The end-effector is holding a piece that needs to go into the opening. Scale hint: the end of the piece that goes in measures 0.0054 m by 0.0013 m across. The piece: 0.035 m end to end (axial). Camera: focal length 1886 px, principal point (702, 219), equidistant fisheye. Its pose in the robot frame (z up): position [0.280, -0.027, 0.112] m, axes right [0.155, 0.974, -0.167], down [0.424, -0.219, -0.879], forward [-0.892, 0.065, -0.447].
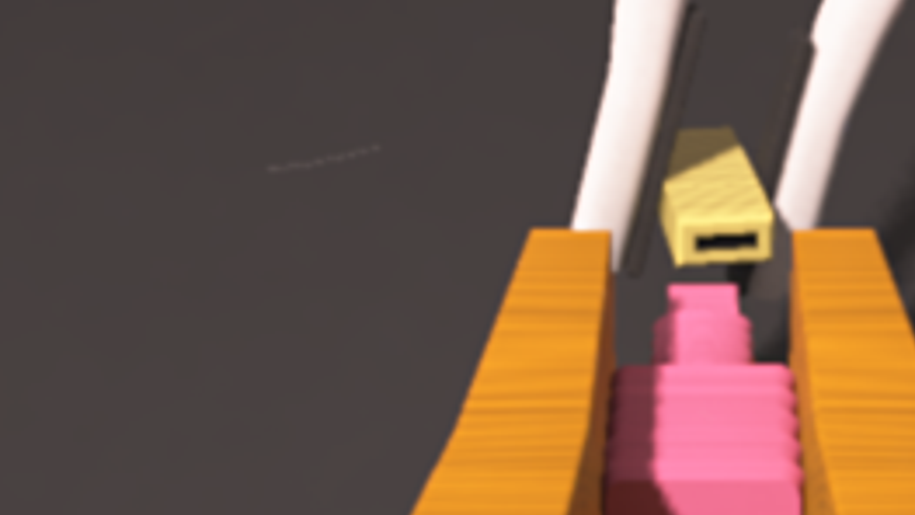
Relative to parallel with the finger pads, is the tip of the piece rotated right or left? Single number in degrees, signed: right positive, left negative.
0

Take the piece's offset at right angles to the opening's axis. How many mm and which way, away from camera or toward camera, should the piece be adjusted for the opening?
1.2 mm away from the camera.

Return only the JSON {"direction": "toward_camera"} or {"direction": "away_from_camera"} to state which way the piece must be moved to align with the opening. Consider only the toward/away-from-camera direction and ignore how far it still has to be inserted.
{"direction": "away_from_camera"}

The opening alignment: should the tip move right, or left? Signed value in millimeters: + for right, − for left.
3.3

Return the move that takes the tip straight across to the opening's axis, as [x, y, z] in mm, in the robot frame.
[0.0, 3.5, -0.7]

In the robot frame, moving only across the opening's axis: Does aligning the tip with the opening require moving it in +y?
Yes

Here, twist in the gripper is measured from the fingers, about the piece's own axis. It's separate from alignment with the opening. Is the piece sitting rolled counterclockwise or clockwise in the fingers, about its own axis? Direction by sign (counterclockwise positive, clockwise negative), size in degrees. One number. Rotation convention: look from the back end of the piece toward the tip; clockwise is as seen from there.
0

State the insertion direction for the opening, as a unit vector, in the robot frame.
[-1.00, 0.00, -0.06]

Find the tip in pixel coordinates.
(702, 292)

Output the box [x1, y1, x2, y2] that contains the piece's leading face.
[669, 284, 735, 299]

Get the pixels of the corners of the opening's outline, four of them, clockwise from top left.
(693, 235), (758, 231), (758, 248), (693, 252)

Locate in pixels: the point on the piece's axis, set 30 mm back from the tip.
(702, 478)

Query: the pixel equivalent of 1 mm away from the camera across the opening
10.5

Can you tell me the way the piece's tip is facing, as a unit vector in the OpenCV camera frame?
[0.00, -0.38, 0.92]

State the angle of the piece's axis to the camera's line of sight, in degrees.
25°

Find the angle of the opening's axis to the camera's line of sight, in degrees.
24°

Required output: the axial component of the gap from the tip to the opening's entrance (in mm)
10.4 mm

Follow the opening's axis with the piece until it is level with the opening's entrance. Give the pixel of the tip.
(685, 243)
